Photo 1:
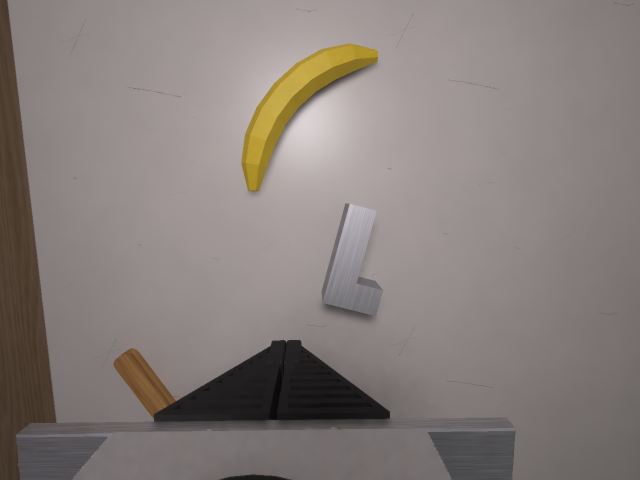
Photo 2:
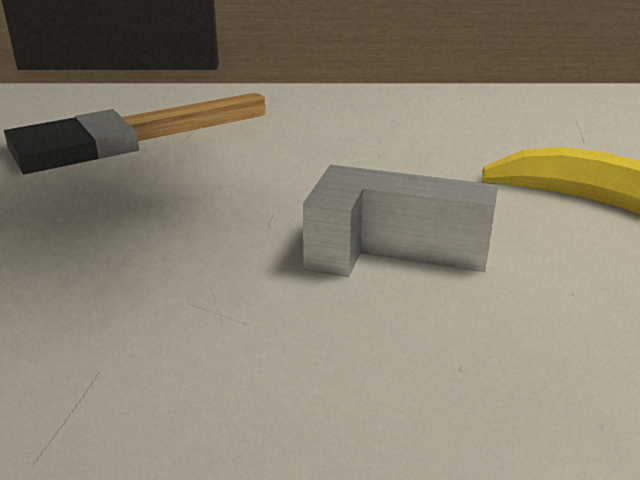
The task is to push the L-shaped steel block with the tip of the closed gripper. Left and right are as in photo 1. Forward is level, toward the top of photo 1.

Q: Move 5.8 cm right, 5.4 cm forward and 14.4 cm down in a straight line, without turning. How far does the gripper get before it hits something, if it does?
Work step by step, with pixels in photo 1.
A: Path of the gripper's tip: (286, 359) to (365, 223)
Height above the table: 15.3 cm to 0.9 cm
After 13.6 cm, a finger hits the L-shaped steel block at (357, 248).
Answer: About 13.6 cm
